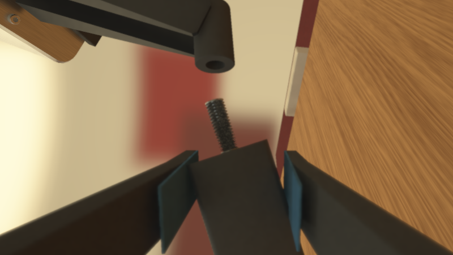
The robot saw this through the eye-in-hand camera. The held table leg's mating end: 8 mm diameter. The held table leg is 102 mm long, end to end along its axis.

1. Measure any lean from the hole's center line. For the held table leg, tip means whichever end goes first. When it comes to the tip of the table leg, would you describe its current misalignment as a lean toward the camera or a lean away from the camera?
Toward
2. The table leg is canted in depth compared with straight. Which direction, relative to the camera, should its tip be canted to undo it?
Away from the camera
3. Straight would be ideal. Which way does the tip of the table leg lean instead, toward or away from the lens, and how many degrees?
Toward the lens, 7°
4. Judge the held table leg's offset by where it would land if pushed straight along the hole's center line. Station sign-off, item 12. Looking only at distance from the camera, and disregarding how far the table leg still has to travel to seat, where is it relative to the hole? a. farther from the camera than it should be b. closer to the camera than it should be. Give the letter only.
b
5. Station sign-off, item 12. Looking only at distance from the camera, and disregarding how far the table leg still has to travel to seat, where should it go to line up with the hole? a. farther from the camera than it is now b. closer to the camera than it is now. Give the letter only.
a
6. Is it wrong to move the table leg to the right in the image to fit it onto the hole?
No
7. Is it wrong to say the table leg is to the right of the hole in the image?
Yes
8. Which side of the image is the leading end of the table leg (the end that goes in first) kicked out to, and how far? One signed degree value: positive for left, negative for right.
13°
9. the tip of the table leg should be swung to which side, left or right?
right
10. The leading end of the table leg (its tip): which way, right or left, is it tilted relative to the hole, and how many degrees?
Left, 13°
